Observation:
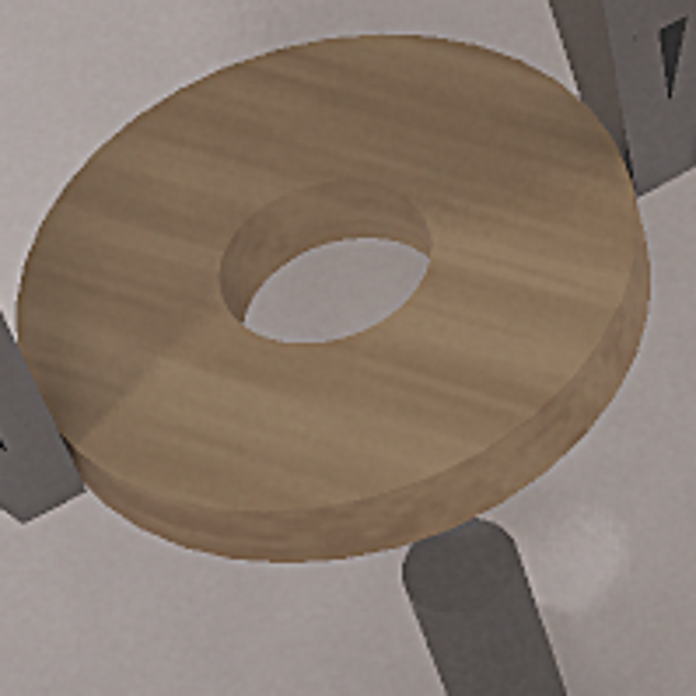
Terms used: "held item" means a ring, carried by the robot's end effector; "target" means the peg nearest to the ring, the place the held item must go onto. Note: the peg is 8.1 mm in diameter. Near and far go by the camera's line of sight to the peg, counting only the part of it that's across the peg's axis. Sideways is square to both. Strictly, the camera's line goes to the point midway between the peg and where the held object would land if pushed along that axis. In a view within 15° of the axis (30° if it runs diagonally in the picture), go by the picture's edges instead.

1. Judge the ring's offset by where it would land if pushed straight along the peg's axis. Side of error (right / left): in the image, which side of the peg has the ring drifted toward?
Left
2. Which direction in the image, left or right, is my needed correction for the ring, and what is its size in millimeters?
Right, 1.3 mm
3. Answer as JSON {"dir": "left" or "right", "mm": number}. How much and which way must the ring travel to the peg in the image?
{"dir": "right", "mm": 1.3}
